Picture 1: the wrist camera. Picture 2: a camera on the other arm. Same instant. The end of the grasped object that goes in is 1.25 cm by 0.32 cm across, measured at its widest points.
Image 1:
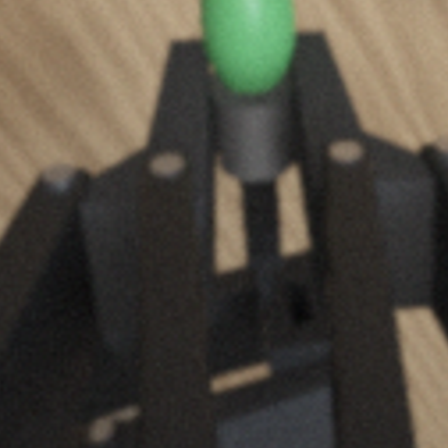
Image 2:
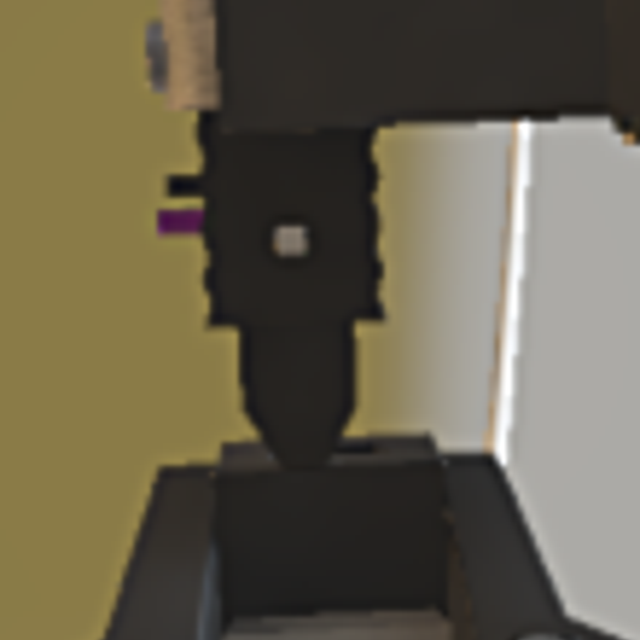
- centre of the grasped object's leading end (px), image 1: (267, 296)
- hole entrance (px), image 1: (299, 302)
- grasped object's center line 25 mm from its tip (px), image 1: (260, 198)
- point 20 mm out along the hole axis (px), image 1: (295, 224)
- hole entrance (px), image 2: (328, 450)
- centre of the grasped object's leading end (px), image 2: (303, 463)
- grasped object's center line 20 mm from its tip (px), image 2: (295, 279)
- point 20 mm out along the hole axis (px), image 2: (320, 273)
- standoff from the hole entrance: 0.2 mm
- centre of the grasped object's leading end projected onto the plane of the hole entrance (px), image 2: (303, 464)
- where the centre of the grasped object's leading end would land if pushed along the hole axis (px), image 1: (267, 296)

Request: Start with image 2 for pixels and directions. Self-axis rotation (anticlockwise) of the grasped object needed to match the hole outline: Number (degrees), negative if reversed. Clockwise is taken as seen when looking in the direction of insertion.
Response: 3

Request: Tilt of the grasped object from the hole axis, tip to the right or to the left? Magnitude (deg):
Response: 0°

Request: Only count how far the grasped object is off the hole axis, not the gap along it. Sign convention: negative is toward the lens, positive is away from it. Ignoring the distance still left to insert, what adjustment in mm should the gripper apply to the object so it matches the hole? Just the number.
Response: 6.5

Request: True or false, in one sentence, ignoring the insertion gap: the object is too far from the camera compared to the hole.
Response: False, it is not too far from the camera.

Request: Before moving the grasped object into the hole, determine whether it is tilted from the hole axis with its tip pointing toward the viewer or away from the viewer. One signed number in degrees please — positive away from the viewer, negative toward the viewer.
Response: 0

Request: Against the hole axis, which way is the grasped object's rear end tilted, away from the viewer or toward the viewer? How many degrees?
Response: 0°

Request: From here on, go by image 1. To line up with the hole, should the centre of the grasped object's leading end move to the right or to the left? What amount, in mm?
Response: 6.7 mm right

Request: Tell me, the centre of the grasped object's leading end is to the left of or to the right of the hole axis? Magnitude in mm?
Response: 6.7 mm left
